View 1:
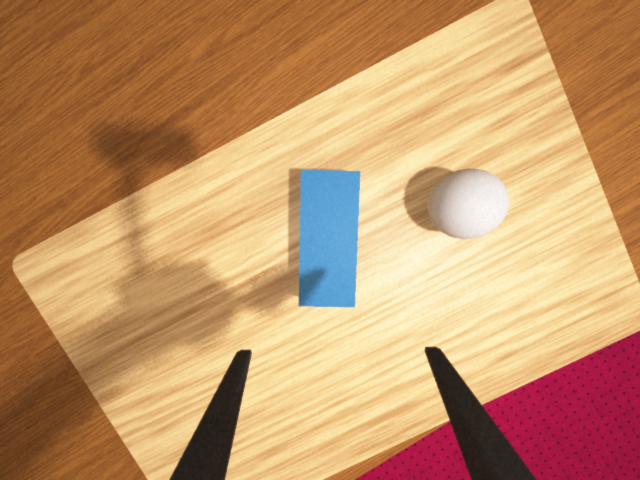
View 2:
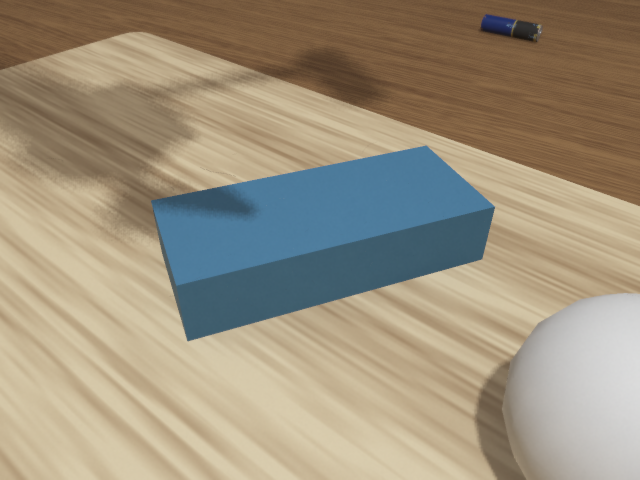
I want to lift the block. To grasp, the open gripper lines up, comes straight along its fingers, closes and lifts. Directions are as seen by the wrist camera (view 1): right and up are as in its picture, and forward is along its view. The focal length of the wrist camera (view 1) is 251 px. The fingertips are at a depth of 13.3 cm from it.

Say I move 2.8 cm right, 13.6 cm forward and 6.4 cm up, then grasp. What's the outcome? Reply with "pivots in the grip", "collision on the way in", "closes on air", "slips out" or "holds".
collision on the way in
